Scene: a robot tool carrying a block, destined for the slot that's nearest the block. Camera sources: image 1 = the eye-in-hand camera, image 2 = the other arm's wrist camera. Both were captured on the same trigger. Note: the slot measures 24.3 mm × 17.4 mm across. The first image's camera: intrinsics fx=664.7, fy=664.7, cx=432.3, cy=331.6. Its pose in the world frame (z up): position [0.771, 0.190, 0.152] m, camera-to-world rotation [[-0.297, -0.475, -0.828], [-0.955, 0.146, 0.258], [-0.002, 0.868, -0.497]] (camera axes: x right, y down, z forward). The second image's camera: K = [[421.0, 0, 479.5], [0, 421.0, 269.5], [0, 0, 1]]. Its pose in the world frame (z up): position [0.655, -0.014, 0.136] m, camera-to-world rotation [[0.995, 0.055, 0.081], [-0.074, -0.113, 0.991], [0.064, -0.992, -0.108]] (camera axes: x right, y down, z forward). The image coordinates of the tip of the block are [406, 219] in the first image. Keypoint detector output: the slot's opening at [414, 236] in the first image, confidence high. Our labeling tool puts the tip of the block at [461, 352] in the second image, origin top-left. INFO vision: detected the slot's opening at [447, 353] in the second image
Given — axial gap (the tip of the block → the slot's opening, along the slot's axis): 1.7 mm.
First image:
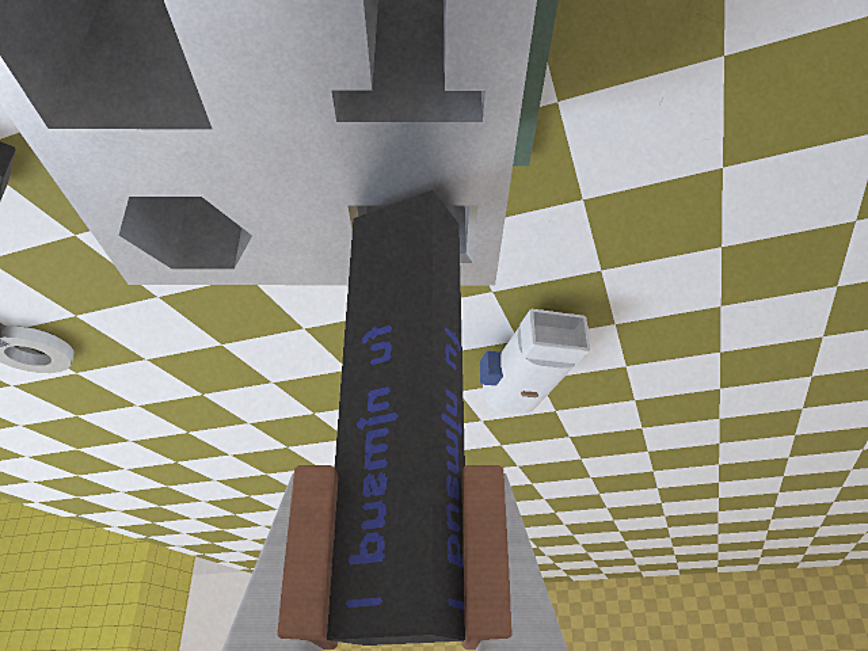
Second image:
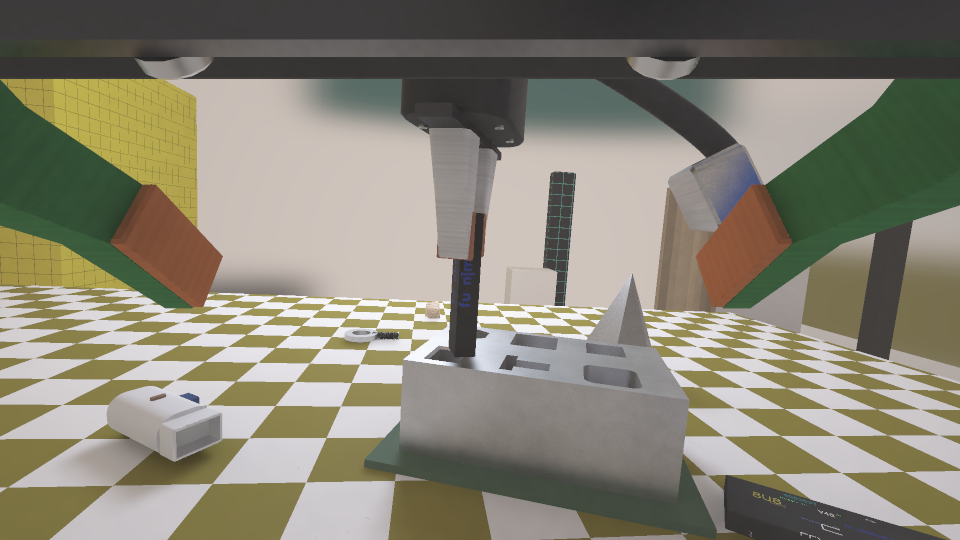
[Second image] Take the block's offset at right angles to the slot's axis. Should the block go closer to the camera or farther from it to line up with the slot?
Farther

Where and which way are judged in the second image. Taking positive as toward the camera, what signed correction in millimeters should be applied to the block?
-0.7 mm

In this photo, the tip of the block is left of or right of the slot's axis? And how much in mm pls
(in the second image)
right, 8.0 mm

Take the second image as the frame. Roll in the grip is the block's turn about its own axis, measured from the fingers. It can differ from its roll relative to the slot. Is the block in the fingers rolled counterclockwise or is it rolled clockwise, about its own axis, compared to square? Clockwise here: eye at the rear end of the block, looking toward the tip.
counterclockwise

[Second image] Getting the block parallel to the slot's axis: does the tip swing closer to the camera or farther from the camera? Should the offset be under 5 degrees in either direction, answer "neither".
neither

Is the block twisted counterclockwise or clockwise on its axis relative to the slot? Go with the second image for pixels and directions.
counterclockwise

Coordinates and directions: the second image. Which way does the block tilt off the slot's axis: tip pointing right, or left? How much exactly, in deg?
0 degrees
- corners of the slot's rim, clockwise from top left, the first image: [356, 210], [469, 210], [466, 258], [363, 258]
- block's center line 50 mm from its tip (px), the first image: [400, 441]
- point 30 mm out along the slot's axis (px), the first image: [411, 353]
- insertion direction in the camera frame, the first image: [0.00, -0.87, 0.50]
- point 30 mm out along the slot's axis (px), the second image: [450, 304]
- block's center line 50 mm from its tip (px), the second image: [466, 268]
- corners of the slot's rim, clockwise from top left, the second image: [426, 358], [440, 346], [467, 350], [456, 362]
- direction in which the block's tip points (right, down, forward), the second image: [-0.06, 0.99, 0.11]
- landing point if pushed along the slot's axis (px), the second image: [461, 354]
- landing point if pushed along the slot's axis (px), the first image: [406, 213]
